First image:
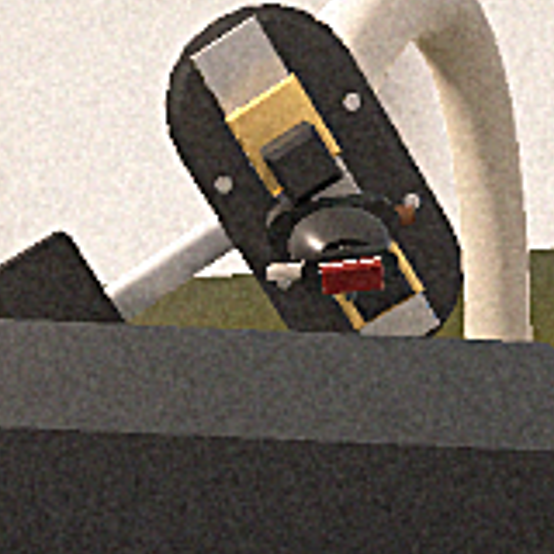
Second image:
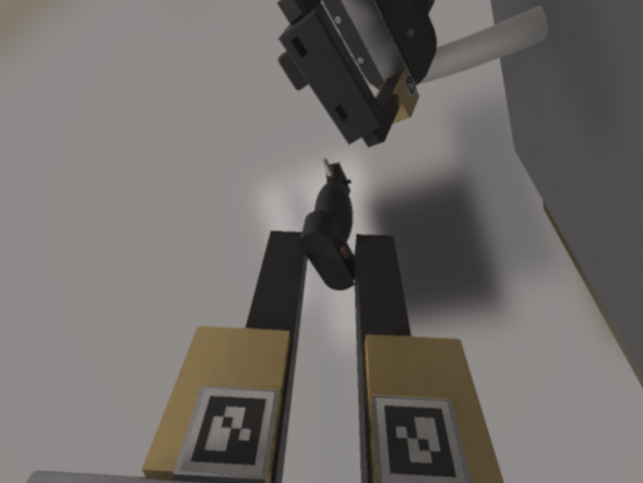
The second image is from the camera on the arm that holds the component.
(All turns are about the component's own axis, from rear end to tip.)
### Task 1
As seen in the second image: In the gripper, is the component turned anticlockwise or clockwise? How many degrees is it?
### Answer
25.8° anticlockwise
